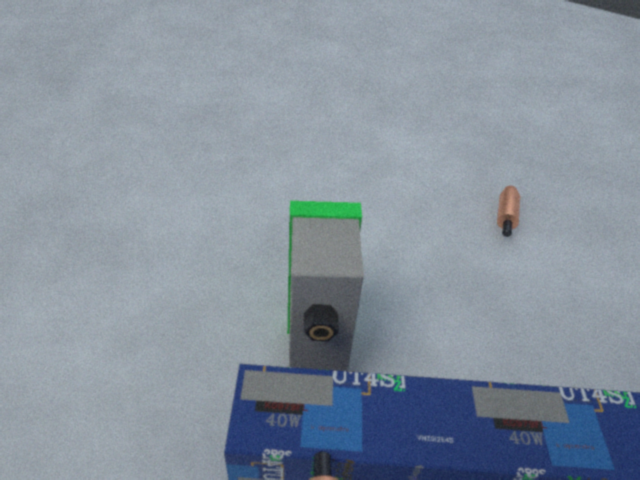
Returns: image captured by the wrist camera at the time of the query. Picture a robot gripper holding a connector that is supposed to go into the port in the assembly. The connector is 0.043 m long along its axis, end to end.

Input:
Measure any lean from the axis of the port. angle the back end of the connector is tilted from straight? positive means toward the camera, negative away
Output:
+10°

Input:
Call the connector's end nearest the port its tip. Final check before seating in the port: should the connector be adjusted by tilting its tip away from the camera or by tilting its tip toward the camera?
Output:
It should be adjusted by tilting its tip 10° toward the camera.

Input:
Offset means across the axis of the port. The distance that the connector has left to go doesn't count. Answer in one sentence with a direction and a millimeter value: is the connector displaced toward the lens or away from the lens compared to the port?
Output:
It is displaced 1 mm toward the lens.
